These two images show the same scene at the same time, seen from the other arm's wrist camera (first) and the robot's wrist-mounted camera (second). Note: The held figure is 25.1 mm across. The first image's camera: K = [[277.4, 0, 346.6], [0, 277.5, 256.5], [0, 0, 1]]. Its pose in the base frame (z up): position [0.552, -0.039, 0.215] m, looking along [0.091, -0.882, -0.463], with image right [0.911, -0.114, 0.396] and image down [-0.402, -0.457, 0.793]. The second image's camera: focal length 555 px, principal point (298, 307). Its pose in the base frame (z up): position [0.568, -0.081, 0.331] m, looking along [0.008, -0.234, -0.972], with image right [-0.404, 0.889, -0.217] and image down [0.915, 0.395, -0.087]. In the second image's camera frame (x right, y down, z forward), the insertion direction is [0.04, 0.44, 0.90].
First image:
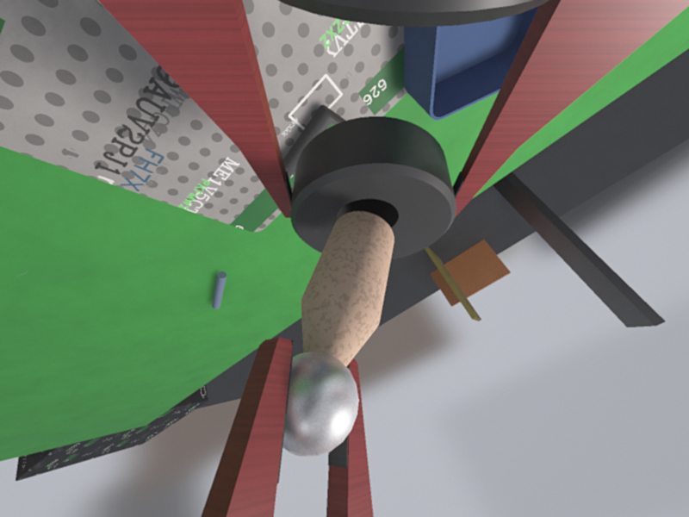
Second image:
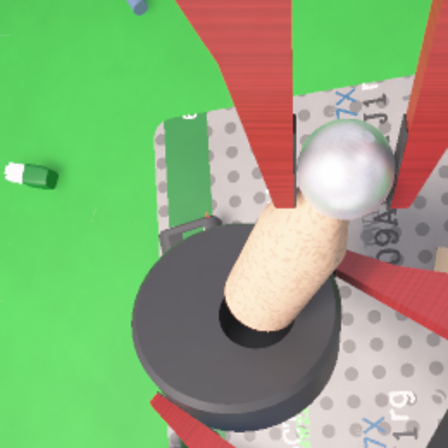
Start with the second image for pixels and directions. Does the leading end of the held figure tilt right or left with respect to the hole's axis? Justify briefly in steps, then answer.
Leading end at (262, 296)
50 mm back along its center line: (322, 205)
If it were straight, that would be at (242, 201)
The difference has a component of 77.4 px right
At about 4.05 px/mm, that's 77.4 / 4.05 = 19.1 mm
Its tail end leans asin(19.1 / 50) = 22° that way, so its leading end points left
Final answer: left
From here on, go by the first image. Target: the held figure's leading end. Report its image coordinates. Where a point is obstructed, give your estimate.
(363, 236)
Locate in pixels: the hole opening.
(367, 218)
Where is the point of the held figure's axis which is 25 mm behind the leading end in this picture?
(348, 282)
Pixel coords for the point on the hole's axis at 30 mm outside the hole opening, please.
(370, 284)
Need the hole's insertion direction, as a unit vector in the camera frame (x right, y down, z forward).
[0.00, -0.89, 0.46]
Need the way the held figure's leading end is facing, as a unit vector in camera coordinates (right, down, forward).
[0.23, -0.68, 0.70]
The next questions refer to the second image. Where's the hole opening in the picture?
(257, 312)
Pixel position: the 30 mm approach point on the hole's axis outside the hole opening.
(246, 267)
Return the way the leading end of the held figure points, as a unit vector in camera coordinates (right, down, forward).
[-0.35, 0.44, 0.83]
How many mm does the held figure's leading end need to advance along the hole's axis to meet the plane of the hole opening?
10.1 mm
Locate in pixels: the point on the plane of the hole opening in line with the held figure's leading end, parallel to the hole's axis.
(265, 310)
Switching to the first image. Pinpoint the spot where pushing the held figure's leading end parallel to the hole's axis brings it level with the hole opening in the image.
(362, 216)
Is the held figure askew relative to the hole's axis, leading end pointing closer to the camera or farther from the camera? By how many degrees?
19° farther
